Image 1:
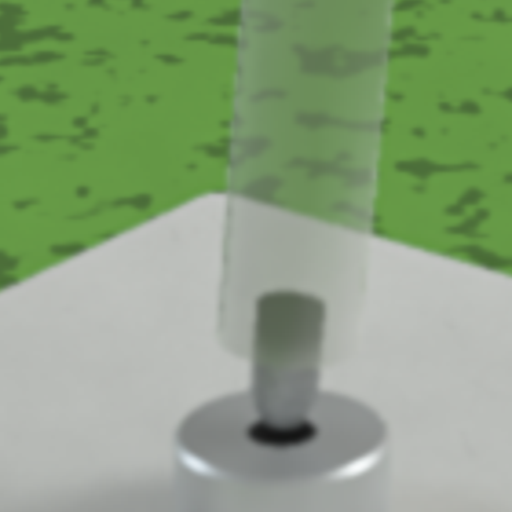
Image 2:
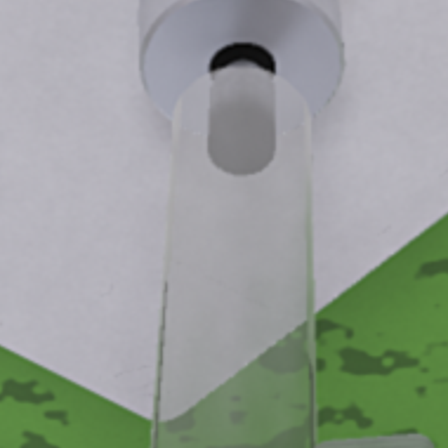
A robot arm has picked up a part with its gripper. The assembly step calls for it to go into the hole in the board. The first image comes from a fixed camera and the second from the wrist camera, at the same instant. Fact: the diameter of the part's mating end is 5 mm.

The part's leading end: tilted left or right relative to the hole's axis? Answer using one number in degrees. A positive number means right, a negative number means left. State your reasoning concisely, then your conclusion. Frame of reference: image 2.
Leading end at [243, 77]
30 mm back along its center line: [236, 342]
If it were straight, that would be at [261, 373]
The difference has a component of 22.6 px left
At about 14.98 px/mm, that's 22.6 / 14.98 = 1.5 mm
Its tail end leans asin(1.5 / 30) = 3° that way, so its leading end points right
So: 3
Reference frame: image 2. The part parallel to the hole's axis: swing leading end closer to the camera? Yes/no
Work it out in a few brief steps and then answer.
If it were straight, the part would be seen about 41° from end-on
It's seen about 35° from end-on
Its tail end leans 41 - 35 = 6° closer to the camera, so its leading end points farther from the camera
So: Yes
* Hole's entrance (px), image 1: [281, 431]
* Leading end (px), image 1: [281, 418]
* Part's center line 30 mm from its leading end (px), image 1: [315, 22]
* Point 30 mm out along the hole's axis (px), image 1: [273, 43]
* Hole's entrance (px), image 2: [242, 68]
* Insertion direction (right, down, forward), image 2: [-0.07, -0.78, 0.63]
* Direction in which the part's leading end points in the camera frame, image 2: [-0.02, -0.71, 0.70]
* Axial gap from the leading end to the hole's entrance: 1.0 mm
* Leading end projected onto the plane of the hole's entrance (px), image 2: [242, 68]
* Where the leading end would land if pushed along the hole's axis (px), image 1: [281, 431]
